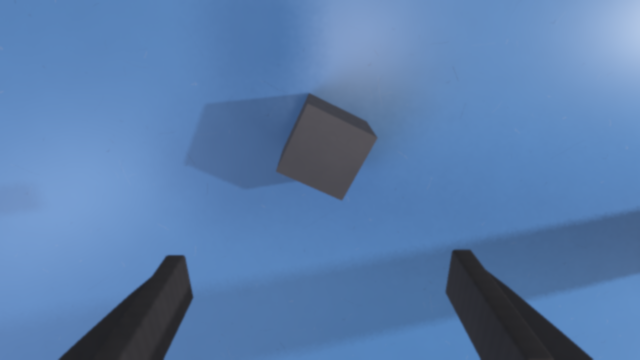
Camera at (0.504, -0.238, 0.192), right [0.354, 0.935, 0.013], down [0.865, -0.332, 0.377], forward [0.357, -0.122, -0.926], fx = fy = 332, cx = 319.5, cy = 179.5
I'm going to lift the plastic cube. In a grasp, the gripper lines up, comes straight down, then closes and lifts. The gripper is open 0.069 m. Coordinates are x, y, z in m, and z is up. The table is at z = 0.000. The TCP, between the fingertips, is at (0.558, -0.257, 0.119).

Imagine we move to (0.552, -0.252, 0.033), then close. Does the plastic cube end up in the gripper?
Yes.

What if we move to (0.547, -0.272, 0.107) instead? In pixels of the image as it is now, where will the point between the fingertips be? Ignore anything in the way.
(258, 236)

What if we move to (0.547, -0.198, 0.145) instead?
(639, 214)

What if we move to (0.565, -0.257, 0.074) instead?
(324, 216)

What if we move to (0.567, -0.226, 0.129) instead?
(452, 289)
